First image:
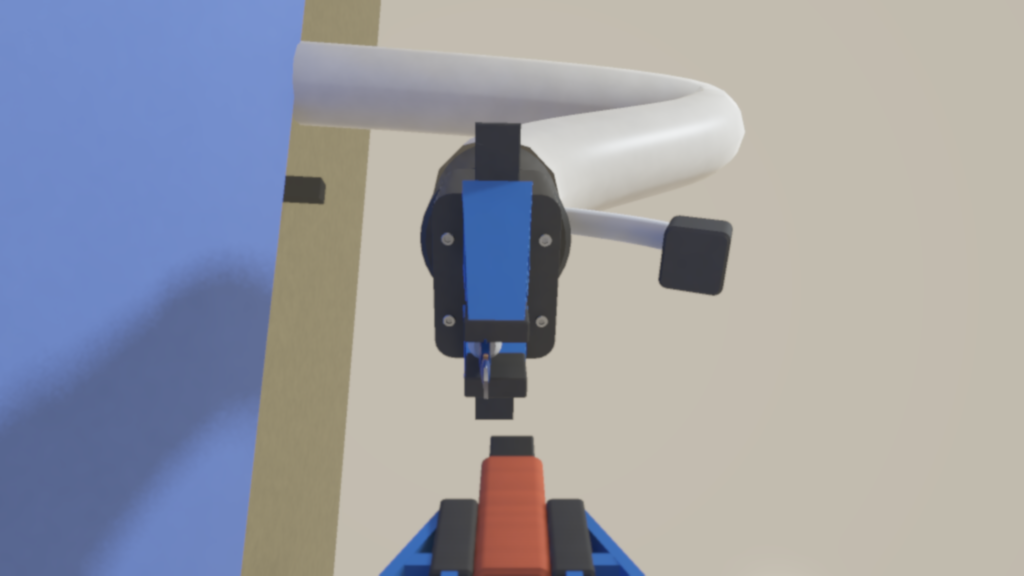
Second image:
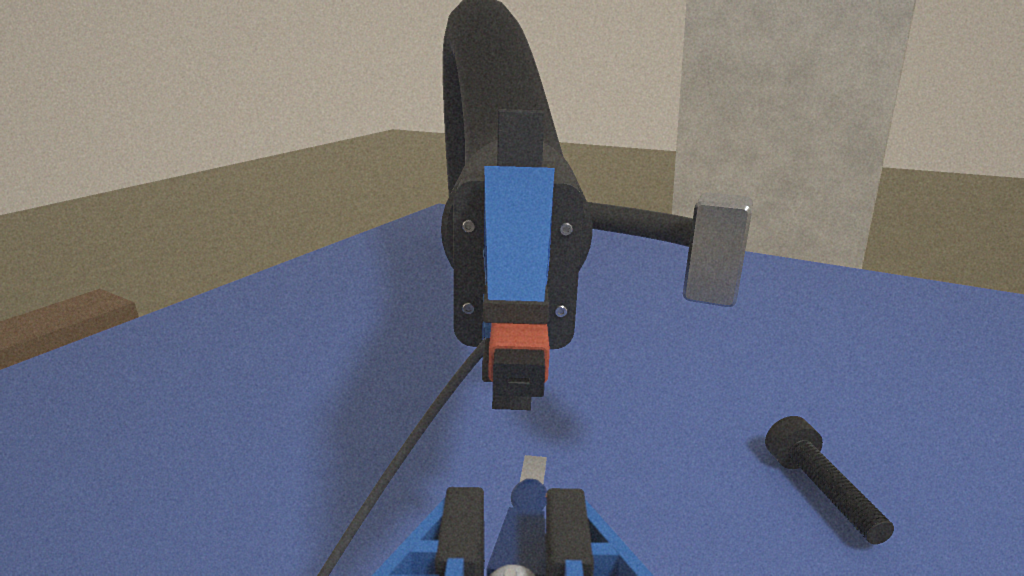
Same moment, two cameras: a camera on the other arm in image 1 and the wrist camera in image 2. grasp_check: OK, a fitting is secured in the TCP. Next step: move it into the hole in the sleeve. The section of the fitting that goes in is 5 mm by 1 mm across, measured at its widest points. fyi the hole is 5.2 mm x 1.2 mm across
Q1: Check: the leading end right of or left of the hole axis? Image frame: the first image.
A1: Left
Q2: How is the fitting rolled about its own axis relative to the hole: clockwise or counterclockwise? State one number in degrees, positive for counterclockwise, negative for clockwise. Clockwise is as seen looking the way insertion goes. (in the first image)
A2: 1
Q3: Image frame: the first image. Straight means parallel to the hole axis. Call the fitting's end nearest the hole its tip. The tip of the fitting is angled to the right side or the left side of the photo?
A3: It is angled to the right side.
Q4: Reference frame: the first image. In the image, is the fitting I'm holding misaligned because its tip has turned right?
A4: Yes
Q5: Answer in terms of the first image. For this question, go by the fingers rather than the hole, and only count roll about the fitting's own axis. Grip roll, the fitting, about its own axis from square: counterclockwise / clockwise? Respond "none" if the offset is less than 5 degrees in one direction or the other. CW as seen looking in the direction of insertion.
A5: none
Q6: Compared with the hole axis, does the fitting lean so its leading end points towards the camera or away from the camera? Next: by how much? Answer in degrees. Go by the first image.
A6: Towards, 7 degrees
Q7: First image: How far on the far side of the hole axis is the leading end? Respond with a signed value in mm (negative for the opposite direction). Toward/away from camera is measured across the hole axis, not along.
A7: -3.8
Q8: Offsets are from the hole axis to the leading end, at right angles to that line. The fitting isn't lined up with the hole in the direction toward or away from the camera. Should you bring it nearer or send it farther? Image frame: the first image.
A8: Farther
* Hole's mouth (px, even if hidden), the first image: (512, 461)
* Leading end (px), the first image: (485, 389)
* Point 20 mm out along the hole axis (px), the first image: (512, 411)
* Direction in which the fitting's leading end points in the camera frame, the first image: [0.05, 0.24, -0.97]
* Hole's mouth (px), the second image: (518, 380)
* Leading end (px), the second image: (535, 457)
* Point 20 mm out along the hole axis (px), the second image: (518, 423)
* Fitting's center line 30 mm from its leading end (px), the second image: (518, 564)
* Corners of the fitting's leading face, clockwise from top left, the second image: (524, 455), (546, 457), (546, 460), (524, 458)
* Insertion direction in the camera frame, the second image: [0.01, -0.35, 0.94]
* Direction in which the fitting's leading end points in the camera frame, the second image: [0.14, -0.39, 0.91]
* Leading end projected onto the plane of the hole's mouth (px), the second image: (533, 403)
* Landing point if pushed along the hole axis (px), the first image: (481, 445)
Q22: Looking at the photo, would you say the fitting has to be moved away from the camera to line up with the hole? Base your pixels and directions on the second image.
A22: No
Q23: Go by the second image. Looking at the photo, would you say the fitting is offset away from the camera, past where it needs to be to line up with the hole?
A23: Yes
